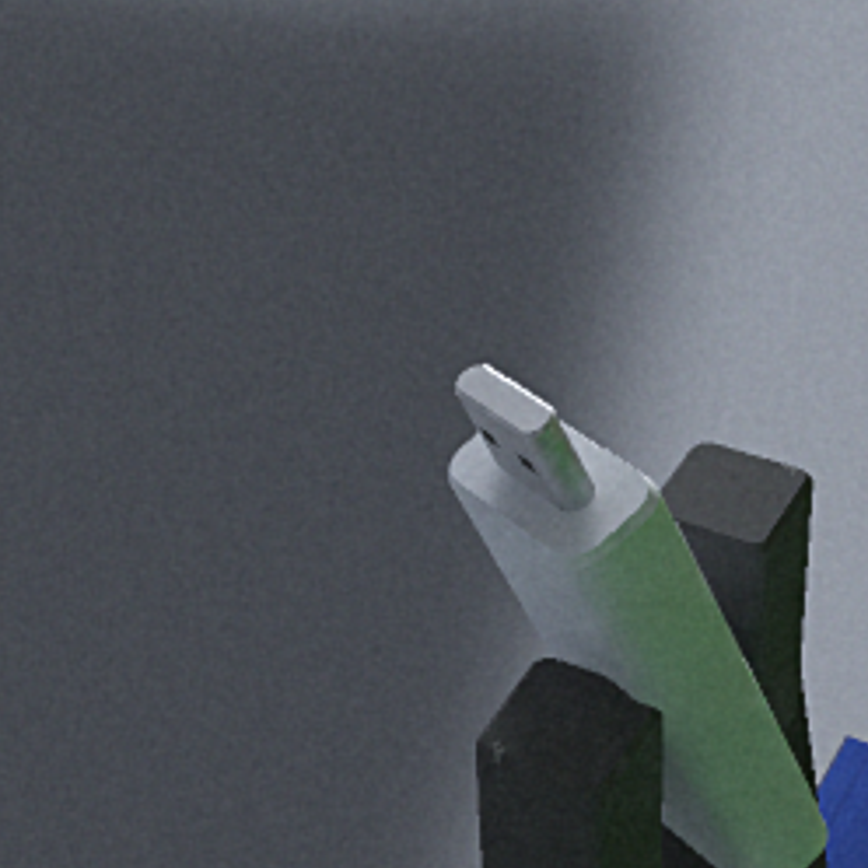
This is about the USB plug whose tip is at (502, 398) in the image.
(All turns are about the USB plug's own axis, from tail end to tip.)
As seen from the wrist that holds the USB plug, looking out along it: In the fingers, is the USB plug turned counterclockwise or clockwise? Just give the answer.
counterclockwise
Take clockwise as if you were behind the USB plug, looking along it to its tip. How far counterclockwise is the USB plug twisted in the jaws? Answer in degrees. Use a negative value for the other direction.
27
